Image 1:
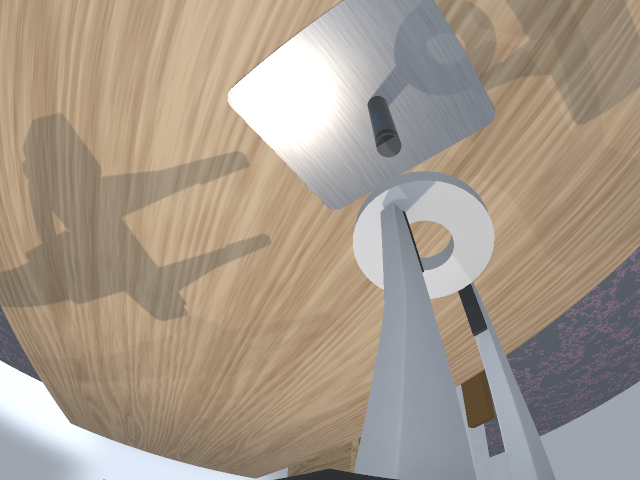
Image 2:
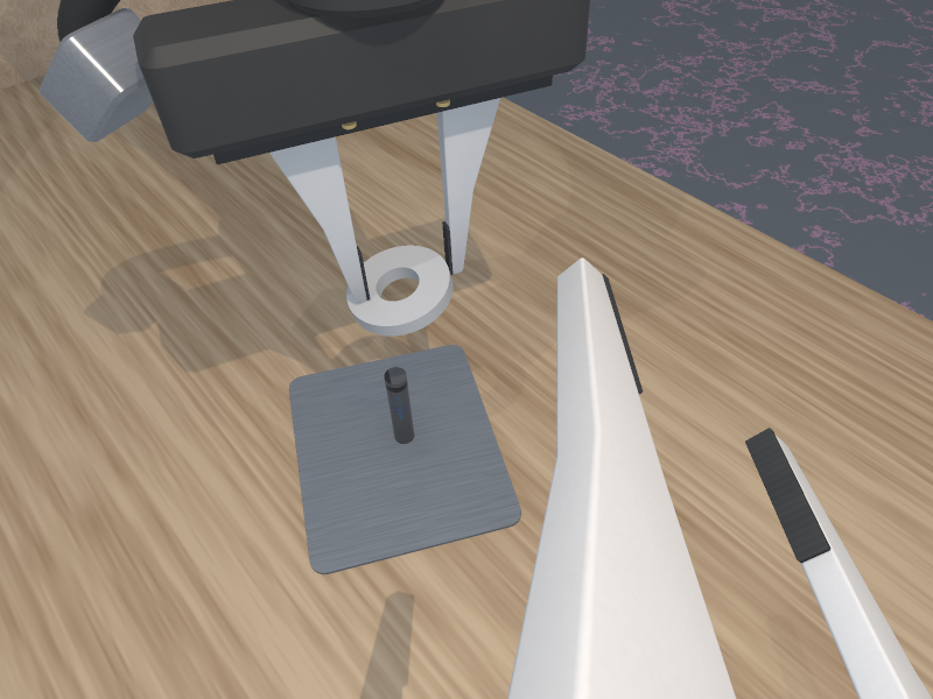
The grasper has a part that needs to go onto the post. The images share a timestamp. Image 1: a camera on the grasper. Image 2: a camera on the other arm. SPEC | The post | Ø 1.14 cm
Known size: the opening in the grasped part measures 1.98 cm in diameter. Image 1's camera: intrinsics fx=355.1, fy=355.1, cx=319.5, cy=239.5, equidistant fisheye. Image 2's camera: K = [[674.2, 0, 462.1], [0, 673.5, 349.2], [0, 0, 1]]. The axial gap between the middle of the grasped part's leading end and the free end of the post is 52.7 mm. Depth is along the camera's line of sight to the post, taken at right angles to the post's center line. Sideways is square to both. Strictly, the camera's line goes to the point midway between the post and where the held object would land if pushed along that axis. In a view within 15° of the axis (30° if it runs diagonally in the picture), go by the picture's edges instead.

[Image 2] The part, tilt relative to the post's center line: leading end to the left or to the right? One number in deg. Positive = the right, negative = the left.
+10.8
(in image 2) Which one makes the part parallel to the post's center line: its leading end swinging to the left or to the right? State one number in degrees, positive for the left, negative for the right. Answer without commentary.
+10.8
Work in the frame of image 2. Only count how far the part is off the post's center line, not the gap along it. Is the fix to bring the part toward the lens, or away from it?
Toward the lens, 2 mm.
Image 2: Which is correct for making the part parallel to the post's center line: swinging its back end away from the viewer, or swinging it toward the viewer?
away
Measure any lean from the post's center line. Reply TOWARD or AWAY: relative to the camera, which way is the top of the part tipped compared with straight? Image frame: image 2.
TOWARD
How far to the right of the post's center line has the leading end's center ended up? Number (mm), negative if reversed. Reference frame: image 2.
+8
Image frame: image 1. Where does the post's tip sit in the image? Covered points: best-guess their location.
(389, 146)
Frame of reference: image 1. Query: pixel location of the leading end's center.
(423, 234)
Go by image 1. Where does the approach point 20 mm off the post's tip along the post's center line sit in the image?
(395, 169)
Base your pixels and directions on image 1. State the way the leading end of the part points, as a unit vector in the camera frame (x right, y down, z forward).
[0.19, -0.56, 0.81]
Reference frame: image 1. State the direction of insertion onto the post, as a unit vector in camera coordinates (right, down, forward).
[0.04, -0.67, 0.74]
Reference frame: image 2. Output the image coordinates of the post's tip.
(395, 375)
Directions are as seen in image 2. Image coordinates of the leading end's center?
(401, 294)
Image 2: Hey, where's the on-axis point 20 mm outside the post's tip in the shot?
(391, 349)
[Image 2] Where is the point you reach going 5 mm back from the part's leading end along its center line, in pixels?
(398, 287)
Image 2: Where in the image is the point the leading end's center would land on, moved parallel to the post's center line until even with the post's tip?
(411, 369)
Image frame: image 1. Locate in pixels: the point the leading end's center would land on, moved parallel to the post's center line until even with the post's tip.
(401, 158)
